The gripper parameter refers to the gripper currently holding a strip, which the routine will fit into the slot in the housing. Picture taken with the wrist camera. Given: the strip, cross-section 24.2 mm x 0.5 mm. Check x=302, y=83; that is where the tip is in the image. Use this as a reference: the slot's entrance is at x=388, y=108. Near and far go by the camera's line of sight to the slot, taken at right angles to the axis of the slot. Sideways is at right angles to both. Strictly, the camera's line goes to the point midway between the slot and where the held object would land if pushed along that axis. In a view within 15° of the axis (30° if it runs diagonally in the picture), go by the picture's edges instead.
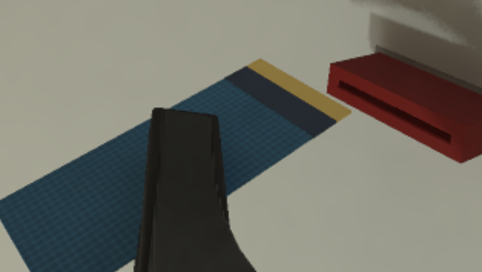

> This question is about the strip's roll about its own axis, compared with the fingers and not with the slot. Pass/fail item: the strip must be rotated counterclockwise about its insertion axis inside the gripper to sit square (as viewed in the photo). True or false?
False
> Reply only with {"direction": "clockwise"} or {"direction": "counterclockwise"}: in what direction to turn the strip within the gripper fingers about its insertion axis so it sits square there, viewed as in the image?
{"direction": "clockwise"}
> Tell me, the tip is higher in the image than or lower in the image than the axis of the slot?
higher
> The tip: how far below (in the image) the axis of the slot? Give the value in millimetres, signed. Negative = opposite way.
-9
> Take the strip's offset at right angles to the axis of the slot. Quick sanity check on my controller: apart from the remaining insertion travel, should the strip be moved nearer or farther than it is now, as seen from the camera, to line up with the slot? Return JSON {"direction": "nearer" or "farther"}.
{"direction": "nearer"}
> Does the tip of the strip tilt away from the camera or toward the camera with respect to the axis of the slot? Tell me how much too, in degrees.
9° toward
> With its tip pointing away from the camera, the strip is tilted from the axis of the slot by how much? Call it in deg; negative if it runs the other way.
-9
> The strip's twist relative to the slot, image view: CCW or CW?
CW
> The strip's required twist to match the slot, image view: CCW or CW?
CCW
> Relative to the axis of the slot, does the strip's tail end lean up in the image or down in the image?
down
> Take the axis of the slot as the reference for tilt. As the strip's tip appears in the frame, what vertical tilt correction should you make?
Tip tilted down
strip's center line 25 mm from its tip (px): x=202, y=143
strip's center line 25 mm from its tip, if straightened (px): x=201, y=107
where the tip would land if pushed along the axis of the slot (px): x=339, y=74
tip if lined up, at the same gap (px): x=350, y=120
